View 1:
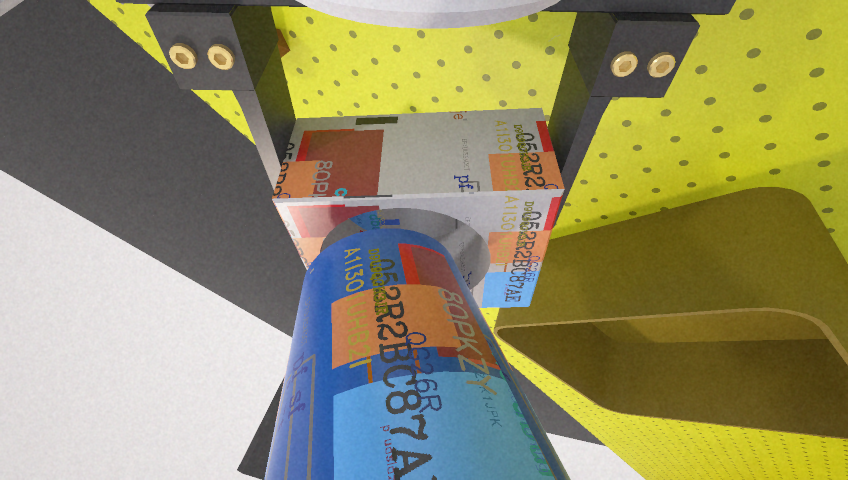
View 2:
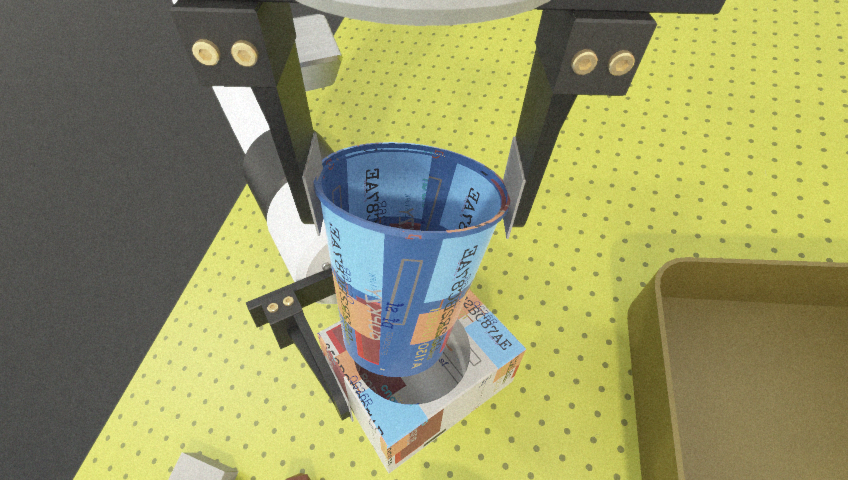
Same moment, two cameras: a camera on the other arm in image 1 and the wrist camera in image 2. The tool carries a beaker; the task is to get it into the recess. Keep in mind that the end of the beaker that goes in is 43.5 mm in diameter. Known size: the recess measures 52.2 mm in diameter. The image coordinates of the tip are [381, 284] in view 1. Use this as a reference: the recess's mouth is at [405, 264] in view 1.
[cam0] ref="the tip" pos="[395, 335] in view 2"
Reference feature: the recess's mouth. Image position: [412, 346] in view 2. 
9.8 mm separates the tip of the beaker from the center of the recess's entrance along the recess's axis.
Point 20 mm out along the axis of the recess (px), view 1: [403, 323]
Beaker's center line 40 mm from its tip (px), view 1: [403, 422]
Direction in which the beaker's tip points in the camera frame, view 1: [-0.19, -0.68, 0.71]
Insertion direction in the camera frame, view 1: [0.01, -0.79, 0.61]
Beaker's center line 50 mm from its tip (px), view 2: [406, 238]
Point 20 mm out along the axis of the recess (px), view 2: [412, 322]
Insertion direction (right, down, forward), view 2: [-0.04, 0.68, 0.73]
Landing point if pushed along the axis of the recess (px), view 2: [395, 346]
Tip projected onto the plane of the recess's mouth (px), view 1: [384, 257]

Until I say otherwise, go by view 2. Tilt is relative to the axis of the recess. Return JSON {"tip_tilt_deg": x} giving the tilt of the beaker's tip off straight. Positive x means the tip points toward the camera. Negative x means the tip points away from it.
{"tip_tilt_deg": 12.9}

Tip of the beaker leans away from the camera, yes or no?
No

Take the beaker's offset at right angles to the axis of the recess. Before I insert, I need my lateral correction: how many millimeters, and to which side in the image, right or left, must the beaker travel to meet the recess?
7.5 mm, right

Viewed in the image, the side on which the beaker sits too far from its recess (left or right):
Left

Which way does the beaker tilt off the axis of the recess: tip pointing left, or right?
Left

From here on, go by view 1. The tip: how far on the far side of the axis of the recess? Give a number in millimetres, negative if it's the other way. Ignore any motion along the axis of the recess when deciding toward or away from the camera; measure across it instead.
-3.4

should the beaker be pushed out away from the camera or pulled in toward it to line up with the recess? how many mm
pushed out away from the camera, 3.4 mm
